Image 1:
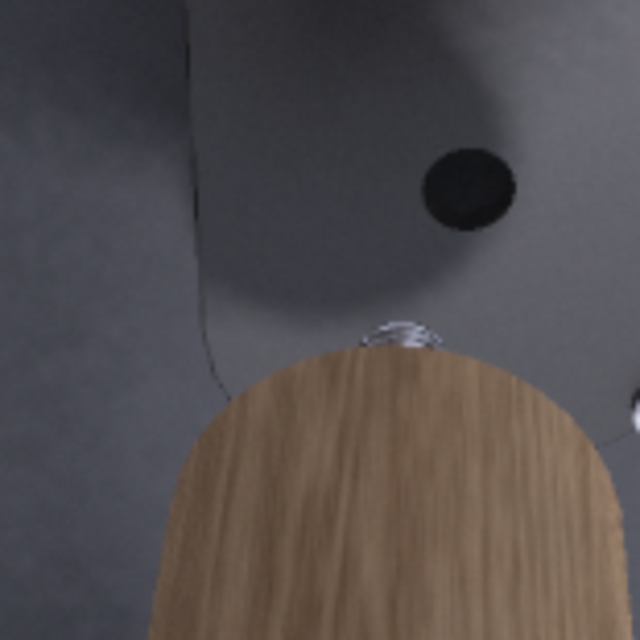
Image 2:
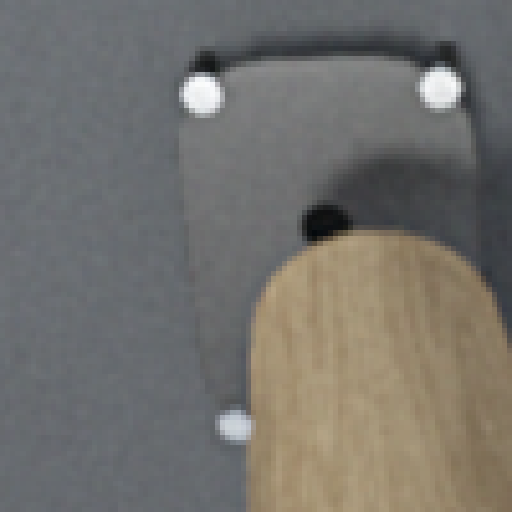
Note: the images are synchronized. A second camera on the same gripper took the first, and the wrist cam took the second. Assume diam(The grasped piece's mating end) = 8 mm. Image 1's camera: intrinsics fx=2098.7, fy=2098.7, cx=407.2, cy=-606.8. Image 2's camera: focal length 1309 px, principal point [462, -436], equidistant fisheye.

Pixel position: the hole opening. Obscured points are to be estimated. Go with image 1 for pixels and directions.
[468, 189]
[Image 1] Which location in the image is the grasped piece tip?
[402, 360]
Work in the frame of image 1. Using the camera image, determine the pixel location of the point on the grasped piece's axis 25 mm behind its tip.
[392, 602]
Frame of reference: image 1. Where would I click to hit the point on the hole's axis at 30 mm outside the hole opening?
[500, 420]
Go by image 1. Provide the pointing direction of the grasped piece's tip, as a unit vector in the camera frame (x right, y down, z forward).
[0.02, -0.24, 0.97]
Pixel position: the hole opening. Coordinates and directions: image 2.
[326, 226]
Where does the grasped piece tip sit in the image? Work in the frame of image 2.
[368, 279]
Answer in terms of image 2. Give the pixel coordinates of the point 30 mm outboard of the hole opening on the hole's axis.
[316, 307]
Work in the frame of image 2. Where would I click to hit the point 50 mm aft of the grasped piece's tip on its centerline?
[395, 458]
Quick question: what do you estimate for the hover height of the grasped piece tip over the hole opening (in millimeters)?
21.8 mm
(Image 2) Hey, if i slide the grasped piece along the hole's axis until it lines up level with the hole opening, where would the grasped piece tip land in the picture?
[370, 222]
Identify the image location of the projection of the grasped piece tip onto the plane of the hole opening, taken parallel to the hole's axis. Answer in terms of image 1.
[389, 198]
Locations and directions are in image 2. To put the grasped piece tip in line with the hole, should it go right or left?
left
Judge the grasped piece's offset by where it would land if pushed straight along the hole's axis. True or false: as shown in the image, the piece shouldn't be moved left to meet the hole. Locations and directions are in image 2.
False
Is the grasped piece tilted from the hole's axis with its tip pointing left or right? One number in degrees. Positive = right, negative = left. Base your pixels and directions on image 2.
-4.4
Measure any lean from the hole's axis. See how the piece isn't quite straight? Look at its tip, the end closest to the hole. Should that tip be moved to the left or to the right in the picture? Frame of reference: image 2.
Right
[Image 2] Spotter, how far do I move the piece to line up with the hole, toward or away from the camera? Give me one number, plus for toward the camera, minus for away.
-1.5 mm
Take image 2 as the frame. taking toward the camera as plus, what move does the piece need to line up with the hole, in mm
-1.5 mm
